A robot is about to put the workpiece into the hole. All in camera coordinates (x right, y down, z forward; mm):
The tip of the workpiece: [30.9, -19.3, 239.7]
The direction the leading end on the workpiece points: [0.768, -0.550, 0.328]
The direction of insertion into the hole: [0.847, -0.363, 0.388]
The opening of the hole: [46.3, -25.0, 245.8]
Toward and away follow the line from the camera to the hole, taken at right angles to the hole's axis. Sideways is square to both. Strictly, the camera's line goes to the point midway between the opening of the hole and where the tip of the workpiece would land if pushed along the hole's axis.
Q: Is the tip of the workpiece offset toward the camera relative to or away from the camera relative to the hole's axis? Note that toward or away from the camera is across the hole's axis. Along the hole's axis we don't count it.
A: away
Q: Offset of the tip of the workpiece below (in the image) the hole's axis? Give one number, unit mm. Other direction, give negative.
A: -1
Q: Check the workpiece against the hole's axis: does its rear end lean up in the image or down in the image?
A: down
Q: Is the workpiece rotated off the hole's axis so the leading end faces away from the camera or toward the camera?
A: toward
